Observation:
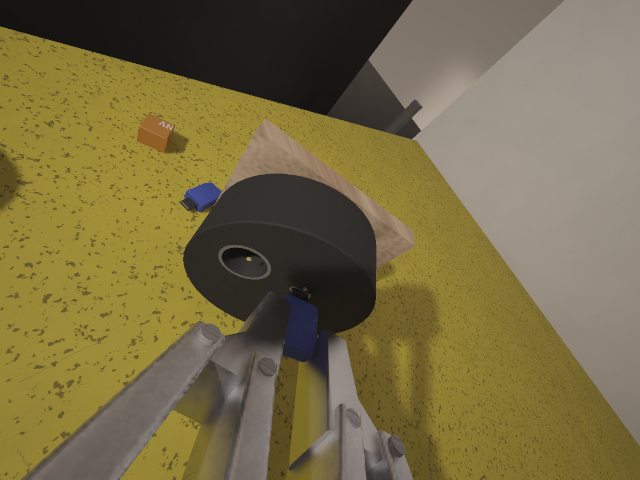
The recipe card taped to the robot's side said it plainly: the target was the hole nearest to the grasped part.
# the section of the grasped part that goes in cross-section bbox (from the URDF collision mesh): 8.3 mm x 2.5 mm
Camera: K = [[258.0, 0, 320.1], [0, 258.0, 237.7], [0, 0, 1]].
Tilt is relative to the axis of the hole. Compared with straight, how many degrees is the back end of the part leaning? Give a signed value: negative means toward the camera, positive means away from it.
-13°
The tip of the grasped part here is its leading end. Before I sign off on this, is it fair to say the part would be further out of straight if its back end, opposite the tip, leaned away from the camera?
No
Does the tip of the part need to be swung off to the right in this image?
Yes.
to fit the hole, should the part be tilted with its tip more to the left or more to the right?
right
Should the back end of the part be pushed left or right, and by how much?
Left, 6°
